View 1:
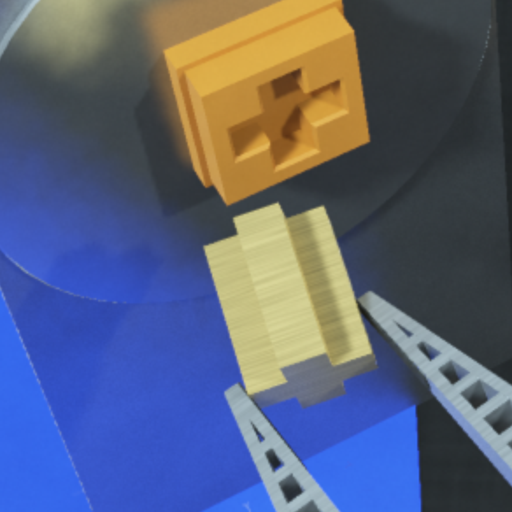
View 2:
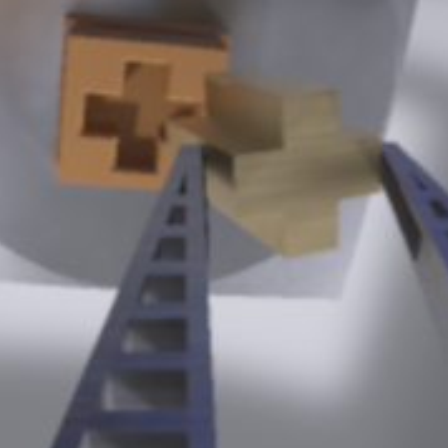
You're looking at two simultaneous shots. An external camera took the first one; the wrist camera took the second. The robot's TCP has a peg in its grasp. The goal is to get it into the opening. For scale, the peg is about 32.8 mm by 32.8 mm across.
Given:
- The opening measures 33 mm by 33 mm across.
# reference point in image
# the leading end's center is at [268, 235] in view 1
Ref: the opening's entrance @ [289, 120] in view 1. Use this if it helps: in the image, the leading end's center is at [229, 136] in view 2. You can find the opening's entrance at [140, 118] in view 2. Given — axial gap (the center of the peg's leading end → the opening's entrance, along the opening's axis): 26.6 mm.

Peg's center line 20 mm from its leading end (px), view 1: [289, 301]
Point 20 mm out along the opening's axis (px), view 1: [322, 168]
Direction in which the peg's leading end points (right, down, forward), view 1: [-0.32, -0.87, 0.39]
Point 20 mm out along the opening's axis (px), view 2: [144, 147]
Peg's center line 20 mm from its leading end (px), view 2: [263, 152]
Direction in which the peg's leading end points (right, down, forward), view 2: [-0.32, -0.20, 0.93]
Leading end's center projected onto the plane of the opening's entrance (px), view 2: [215, 99]
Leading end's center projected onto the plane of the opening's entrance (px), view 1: [225, 169]

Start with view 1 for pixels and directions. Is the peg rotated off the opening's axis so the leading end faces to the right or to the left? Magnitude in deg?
14° right

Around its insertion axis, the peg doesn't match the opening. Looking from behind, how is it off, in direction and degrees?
Counter-clockwise by 8°

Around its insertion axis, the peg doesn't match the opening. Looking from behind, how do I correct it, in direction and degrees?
Clockwise by 8°

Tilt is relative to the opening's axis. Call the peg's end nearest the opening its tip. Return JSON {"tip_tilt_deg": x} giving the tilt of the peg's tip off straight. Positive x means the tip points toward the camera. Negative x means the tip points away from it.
{"tip_tilt_deg": 11}

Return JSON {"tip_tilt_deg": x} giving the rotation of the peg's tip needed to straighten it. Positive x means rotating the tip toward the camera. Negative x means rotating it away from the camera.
{"tip_tilt_deg": -11}

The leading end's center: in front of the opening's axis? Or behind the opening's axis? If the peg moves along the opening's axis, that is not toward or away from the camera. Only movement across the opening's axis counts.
Behind

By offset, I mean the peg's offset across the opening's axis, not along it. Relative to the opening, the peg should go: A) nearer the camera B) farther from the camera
A

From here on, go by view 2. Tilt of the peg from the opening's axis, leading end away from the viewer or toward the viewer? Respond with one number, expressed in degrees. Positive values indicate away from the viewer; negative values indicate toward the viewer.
9

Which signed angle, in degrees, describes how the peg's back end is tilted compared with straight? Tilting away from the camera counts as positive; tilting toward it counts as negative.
-9°
